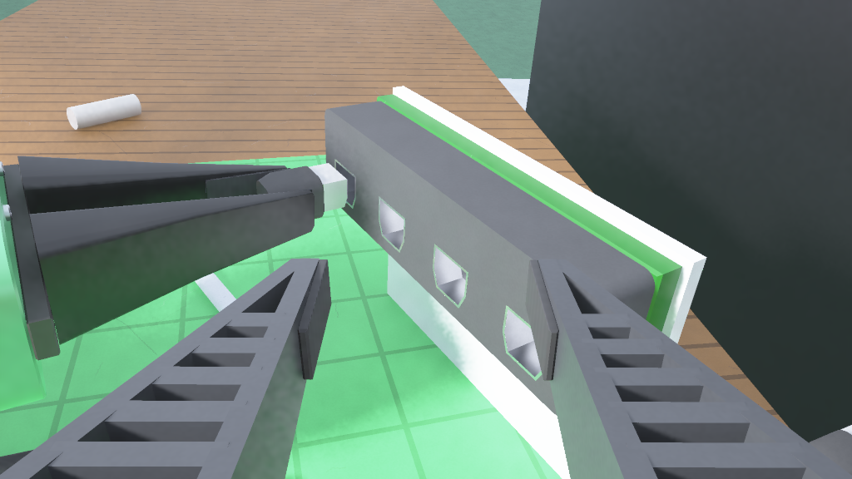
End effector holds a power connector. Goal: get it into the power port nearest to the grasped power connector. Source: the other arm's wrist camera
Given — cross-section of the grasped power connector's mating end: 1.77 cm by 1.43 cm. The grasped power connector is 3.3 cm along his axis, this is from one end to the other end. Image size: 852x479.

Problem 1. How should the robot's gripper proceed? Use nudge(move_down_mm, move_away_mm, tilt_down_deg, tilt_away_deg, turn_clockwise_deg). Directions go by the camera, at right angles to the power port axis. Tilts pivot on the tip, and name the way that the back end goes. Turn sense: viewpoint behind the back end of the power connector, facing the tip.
nudge(0.2, 0.1, 0, 0, 0)
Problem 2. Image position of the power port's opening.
x=345, y=184
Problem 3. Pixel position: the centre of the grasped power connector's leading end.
x=338, y=186
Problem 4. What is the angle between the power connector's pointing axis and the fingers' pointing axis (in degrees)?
3
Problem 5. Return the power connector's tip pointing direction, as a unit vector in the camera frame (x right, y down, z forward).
[0.84, -0.23, 0.49]
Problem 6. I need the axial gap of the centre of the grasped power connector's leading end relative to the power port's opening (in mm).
3.3
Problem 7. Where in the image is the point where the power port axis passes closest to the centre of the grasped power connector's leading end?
x=338, y=186
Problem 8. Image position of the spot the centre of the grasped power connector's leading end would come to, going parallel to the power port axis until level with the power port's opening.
x=345, y=184
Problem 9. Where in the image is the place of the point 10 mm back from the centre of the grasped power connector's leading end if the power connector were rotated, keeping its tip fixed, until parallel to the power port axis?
x=316, y=190
